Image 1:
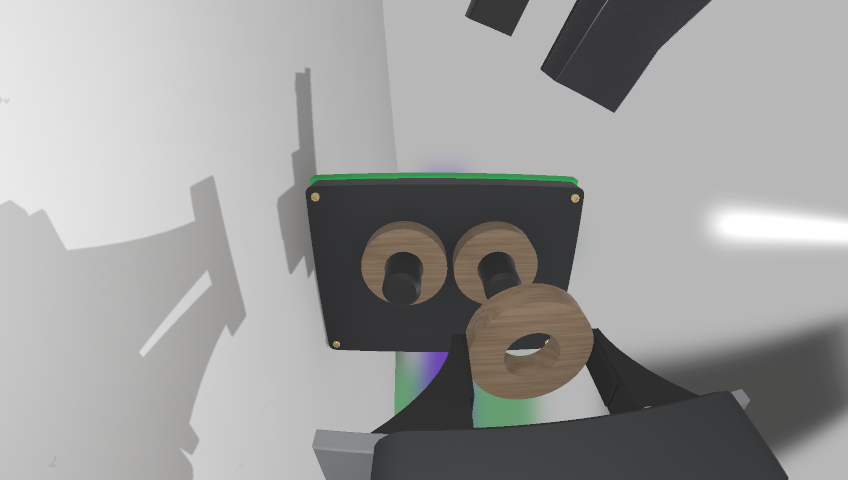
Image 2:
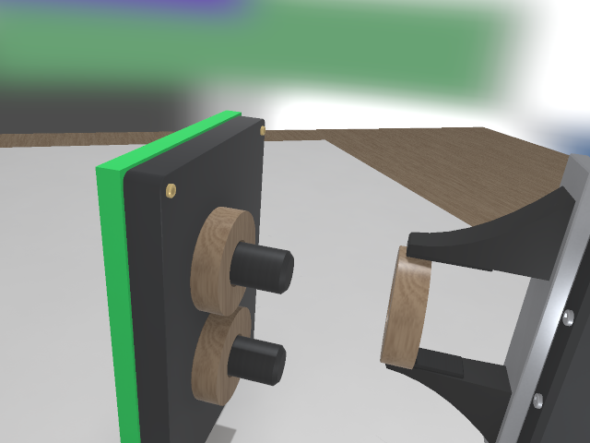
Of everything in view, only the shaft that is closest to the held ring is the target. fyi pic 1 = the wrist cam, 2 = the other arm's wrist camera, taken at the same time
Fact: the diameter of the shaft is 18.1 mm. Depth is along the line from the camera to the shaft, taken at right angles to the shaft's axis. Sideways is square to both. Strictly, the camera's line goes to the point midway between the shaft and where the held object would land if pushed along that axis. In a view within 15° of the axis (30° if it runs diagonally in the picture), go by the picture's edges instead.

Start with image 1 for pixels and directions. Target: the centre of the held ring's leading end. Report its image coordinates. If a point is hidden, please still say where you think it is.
[525, 335]
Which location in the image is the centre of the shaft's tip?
[504, 291]
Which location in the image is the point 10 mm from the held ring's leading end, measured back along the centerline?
[531, 353]
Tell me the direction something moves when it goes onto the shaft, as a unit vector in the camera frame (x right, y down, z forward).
[0.00, -0.42, 0.91]
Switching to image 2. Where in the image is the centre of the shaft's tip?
[289, 273]
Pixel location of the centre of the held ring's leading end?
[389, 302]
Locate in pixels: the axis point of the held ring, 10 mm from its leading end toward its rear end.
[416, 308]
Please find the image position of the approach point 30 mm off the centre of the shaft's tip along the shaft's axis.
[362, 287]
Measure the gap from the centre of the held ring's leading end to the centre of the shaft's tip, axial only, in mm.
41
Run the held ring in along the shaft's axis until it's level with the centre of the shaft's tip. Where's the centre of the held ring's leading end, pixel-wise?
[285, 282]
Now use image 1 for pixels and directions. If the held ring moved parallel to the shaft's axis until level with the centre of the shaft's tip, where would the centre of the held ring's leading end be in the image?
[505, 279]
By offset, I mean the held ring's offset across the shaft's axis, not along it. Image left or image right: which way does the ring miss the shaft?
Image right
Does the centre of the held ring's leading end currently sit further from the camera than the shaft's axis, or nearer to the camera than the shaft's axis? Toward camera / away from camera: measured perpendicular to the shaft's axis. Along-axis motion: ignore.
nearer
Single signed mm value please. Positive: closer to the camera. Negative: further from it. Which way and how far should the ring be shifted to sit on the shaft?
-6
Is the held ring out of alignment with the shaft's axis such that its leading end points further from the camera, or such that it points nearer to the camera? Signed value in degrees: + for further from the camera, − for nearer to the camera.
0
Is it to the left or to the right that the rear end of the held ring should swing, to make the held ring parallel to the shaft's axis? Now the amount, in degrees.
0 degrees
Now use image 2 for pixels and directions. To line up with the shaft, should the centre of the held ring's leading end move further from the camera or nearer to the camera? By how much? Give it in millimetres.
6 mm further
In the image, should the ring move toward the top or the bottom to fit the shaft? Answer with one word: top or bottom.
top
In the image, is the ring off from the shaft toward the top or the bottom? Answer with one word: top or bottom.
bottom
